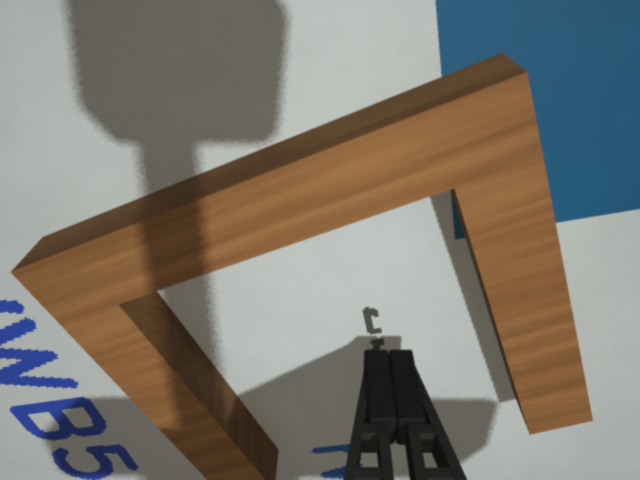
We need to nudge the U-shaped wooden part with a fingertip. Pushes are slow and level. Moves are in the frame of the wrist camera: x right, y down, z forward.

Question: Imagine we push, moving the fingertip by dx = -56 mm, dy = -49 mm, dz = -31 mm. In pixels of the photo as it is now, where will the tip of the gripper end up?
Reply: (176, 192)

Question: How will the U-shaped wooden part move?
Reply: It slides along with almost no turn.

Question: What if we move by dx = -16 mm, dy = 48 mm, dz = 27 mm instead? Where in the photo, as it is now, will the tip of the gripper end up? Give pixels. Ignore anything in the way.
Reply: (332, 475)

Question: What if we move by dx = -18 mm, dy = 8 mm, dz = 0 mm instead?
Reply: (328, 388)

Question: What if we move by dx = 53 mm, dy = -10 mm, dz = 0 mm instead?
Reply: (557, 330)
